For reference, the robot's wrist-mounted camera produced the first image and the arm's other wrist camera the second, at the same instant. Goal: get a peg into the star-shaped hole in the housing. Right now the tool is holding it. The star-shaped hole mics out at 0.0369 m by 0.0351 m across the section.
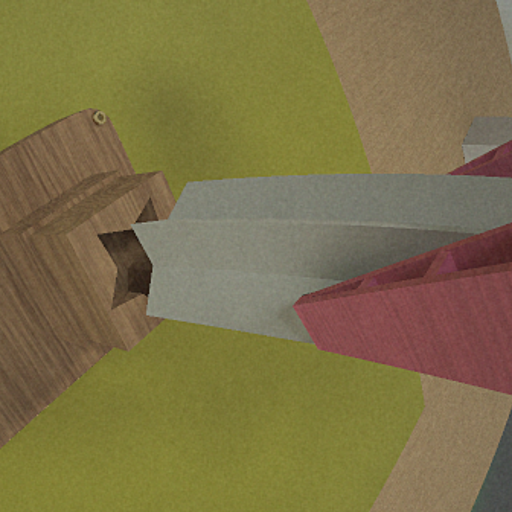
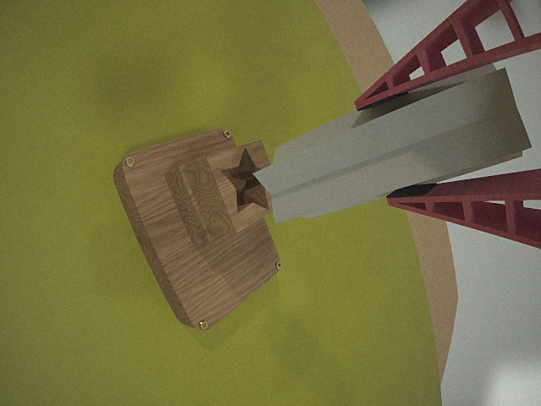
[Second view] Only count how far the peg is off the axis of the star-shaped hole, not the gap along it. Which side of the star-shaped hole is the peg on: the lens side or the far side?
the lens side
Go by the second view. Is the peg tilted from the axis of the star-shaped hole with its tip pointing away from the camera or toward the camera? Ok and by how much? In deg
1° toward
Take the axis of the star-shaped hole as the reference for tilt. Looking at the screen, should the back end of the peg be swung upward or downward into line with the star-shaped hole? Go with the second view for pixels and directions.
downward
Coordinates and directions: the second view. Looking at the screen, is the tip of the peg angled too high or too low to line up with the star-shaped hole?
Too low
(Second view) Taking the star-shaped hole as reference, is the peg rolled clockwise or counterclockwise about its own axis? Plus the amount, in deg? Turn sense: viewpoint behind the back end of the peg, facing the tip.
0°
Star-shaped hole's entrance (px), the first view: (145, 259)
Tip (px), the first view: (182, 255)
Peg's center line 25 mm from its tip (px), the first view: (263, 259)
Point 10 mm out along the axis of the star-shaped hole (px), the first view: (166, 260)
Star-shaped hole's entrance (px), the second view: (249, 182)
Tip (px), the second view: (284, 187)
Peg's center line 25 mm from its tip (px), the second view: (330, 170)
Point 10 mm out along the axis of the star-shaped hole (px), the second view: (263, 178)
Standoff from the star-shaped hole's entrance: 26.3 mm
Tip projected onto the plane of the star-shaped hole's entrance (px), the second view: (246, 198)
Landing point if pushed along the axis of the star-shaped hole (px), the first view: (121, 252)
